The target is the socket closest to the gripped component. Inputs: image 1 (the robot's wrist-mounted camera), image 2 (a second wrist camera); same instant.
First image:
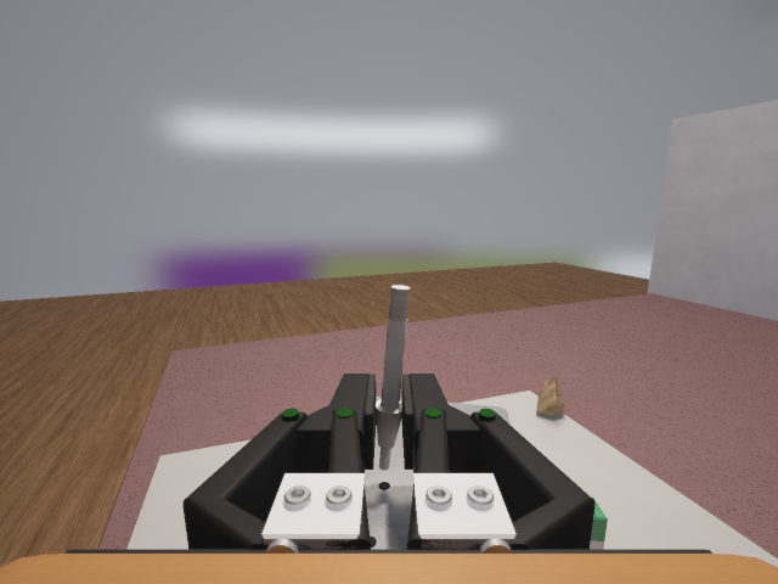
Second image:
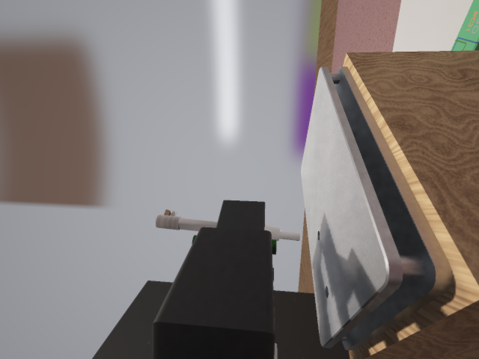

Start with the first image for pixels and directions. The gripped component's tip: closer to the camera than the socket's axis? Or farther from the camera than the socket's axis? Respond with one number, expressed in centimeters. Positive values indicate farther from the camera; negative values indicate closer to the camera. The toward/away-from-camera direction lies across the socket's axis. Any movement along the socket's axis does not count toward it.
-0.1

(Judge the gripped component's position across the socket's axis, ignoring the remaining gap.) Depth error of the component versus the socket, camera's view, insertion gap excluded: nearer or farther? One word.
nearer

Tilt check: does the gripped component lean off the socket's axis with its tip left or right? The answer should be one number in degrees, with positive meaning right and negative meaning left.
-5

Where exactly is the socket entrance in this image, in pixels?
(384, 485)

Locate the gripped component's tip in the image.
(384, 466)

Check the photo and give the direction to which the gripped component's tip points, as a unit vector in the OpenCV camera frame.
[-0.08, 0.97, 0.22]

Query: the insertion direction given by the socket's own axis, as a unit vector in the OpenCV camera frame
[0.00, 0.98, 0.22]

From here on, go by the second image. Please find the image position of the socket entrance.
(318, 235)

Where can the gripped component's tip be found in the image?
(299, 236)

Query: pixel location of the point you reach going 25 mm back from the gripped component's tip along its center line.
(246, 230)

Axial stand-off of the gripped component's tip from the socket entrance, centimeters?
0.9 cm

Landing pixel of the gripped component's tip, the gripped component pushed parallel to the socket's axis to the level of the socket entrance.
(319, 237)

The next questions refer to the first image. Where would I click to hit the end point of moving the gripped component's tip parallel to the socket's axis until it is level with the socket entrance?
(384, 488)

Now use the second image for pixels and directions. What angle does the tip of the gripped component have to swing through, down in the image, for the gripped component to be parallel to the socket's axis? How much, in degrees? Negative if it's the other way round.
-3

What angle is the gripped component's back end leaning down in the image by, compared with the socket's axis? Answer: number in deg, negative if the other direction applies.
-3
